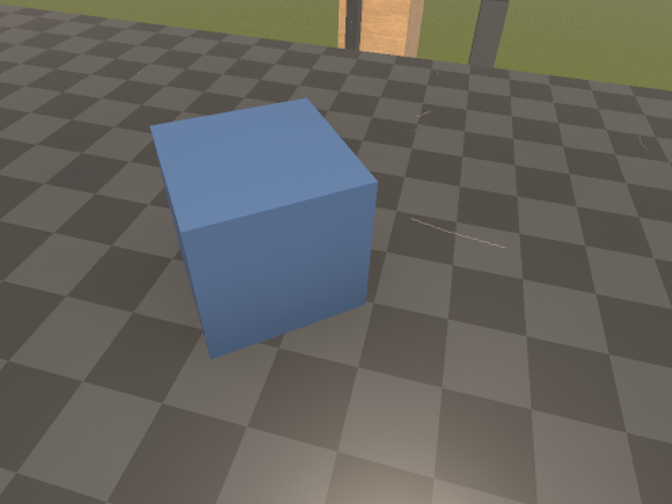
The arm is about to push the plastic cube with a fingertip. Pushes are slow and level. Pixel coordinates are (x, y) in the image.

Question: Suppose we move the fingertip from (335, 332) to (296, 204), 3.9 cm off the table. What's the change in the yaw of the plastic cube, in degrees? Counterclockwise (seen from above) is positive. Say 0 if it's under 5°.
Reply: 16
